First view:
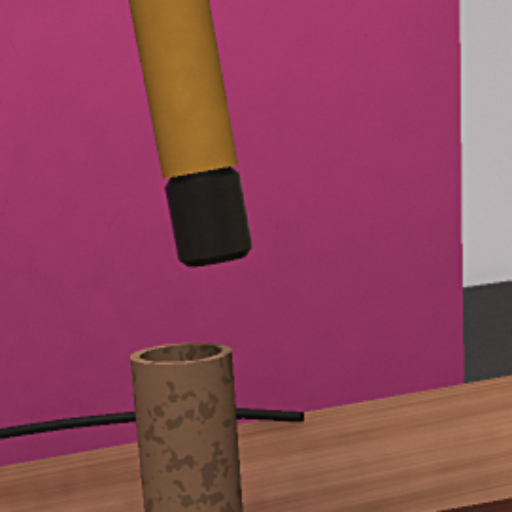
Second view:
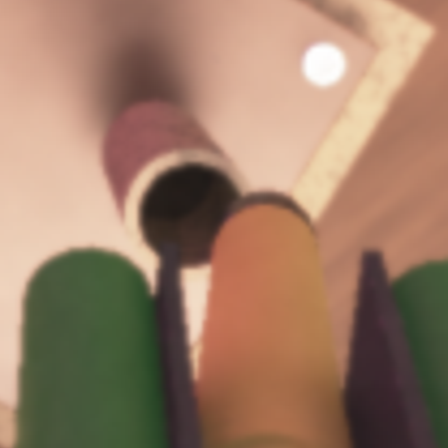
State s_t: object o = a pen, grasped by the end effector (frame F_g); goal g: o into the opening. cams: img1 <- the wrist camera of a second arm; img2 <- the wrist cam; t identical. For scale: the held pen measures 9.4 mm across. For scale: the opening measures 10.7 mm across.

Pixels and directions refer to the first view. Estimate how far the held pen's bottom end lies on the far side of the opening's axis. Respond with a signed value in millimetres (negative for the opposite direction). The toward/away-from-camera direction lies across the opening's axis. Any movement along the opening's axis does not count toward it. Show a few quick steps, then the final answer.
Leading end at [217, 261], opening at [181, 353]
Gap along the axis ≈ 11.8 mm
Pushed straight in, it lands at [223, 353]
Its miss has a component of 3.7 px closer to the camera
Scale that way ≈ 1.55 px/mm
Offset = 3.7 / 1.55 = 2.4 mm
Answer: -2.4

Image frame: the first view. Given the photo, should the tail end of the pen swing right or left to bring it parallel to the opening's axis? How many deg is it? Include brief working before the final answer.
Leading end at [217, 261]
20 mm back along its center line: [186, 97]
If it were straight, that would be at [205, 94]
The difference has a component of 18.7 px left
At about 8.3 px/mm, that's 18.7 / 8.3 = 2.3 mm
Its tail end leans asin(2.3 / 20) = 7° that way, so its leading end points right
Answer: 7° right

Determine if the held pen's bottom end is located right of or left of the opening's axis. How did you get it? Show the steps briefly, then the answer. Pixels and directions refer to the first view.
Leading end at [217, 261], opening at [181, 353]
Gap along the axis ≈ 11.8 mm
Pushed straight in, it lands at [223, 353]
Its miss has a component of 42.3 px right
Scale that way ≈ 7.76 px/mm
Offset = 42.3 / 7.76 = 5.5 mm
Answer: Right

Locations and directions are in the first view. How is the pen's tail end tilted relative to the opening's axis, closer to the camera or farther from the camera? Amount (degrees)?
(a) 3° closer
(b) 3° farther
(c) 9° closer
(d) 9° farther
b
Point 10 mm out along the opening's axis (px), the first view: [174, 276]
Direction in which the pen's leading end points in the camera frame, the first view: [0.18, 0.95, 0.24]
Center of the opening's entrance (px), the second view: [191, 215]
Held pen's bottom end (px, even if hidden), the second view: [265, 237]
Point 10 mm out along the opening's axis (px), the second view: [200, 231]
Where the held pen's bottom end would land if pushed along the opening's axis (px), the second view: [250, 218]
